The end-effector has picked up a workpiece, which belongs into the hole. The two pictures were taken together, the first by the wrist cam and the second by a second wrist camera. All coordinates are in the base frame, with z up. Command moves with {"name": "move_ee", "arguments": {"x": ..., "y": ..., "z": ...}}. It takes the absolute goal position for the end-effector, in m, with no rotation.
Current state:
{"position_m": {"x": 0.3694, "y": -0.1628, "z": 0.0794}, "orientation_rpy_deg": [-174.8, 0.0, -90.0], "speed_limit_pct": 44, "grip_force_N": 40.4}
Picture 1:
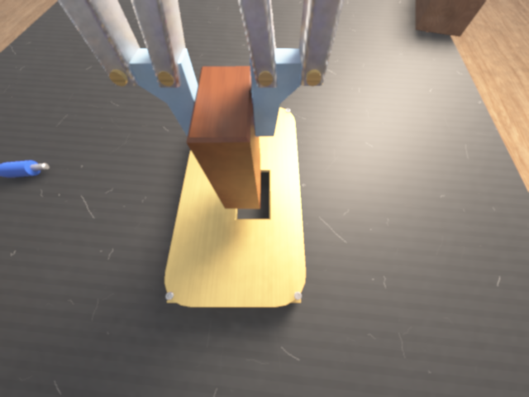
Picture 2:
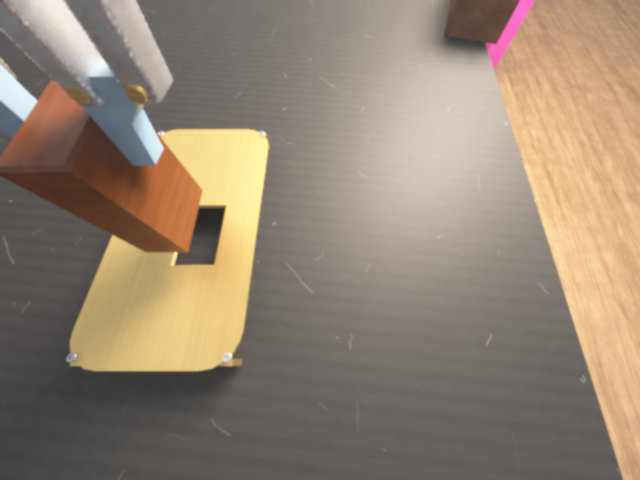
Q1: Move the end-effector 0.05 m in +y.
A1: {"name": "move_ee", "arguments": {"x": 0.3694, "y": -0.1128, "z": 0.0794}}
